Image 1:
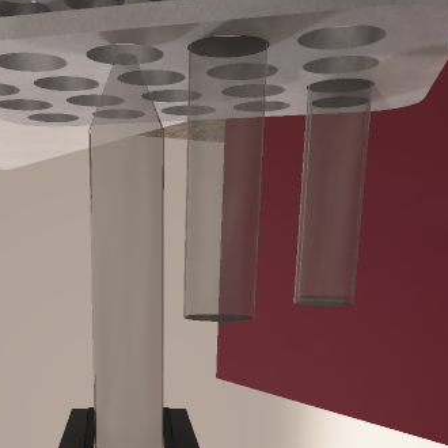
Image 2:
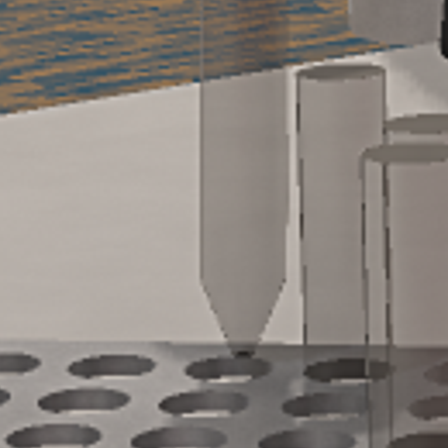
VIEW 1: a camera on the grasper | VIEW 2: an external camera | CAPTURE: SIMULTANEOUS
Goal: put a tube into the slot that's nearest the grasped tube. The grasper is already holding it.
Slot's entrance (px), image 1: (124, 55)
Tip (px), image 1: (125, 56)
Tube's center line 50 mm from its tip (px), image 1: (127, 316)
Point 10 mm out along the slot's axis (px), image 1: (125, 109)
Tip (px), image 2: (242, 354)
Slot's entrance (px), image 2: (229, 368)
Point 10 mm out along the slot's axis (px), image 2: (227, 312)
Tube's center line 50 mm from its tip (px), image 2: (243, 66)
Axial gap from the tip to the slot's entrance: 1.4 mm
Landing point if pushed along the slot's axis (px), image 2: (242, 362)
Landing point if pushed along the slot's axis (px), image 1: (125, 48)
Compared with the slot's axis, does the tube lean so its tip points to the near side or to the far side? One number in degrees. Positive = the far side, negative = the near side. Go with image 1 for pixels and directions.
4
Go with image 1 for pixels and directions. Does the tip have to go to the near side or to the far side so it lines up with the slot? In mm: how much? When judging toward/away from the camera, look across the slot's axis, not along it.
Far side, 4.7 mm
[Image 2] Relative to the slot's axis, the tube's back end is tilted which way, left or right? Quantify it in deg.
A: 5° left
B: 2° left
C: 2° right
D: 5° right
C
